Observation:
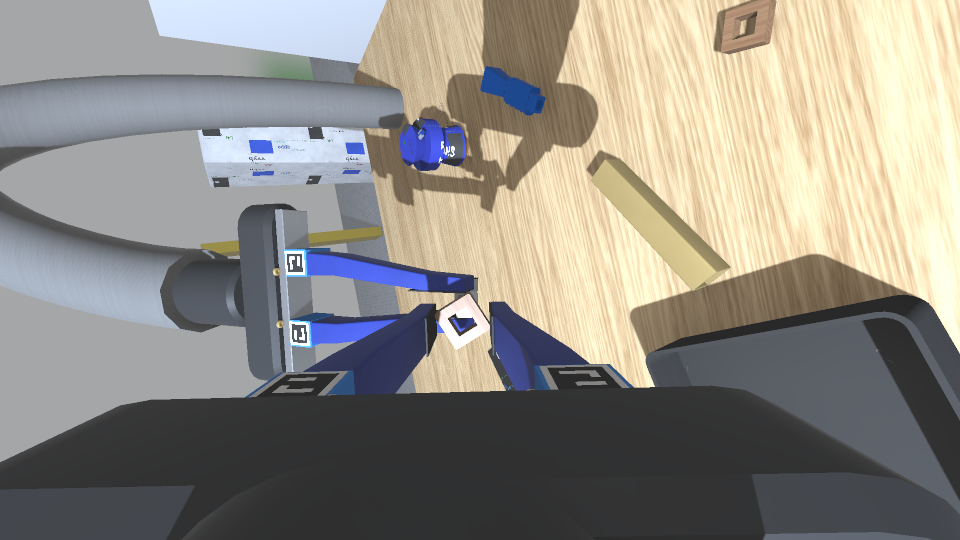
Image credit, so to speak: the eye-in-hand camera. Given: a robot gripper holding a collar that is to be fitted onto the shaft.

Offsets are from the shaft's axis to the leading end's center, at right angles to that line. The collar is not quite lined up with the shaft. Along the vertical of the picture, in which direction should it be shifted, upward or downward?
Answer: Upward
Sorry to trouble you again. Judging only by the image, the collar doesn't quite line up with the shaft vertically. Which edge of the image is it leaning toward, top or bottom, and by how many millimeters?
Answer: Bottom, 3.9 mm
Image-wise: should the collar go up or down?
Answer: Up
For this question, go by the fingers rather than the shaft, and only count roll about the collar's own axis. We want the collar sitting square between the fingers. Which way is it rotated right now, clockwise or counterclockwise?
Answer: Right now it's rotated counterclockwise, by 31°.
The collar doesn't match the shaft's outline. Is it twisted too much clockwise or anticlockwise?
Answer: anticlockwise
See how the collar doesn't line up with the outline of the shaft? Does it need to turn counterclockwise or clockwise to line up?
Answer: clockwise
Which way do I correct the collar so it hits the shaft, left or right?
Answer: right
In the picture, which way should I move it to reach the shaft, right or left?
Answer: right
